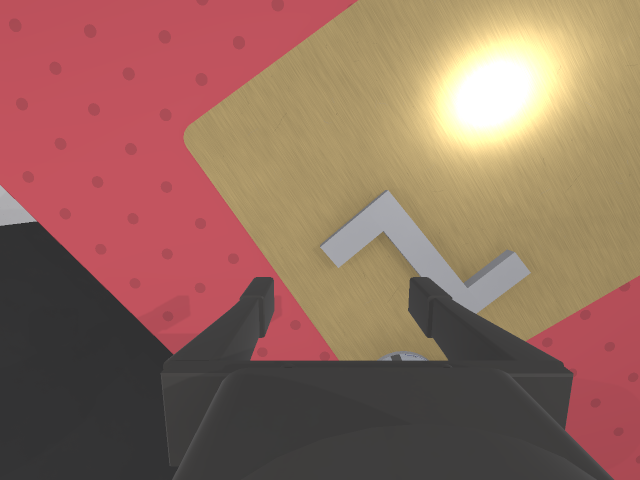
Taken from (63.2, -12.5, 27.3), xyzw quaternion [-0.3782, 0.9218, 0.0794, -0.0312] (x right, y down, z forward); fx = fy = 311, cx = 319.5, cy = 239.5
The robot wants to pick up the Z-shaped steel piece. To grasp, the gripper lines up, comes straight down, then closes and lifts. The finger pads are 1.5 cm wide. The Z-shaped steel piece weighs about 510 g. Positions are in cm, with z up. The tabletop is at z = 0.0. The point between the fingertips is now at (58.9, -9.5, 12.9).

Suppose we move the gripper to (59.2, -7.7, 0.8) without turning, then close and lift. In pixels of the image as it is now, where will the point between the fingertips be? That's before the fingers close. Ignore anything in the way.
(314, 258)

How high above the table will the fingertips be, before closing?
0.8 cm

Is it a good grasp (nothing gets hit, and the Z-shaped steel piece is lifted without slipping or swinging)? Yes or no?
No
